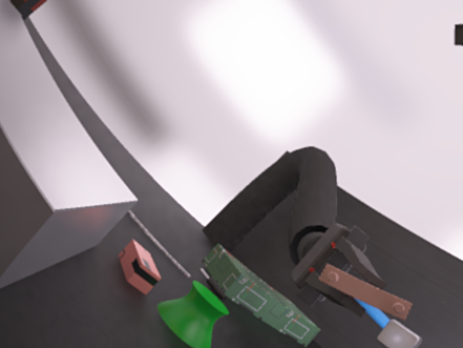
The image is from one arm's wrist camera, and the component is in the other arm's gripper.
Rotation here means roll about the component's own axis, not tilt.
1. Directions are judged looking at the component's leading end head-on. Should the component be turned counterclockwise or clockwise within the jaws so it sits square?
Clockwise
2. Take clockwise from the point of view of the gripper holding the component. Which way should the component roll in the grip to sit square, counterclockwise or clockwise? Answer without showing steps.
Counterclockwise
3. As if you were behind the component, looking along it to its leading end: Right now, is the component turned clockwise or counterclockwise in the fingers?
Clockwise
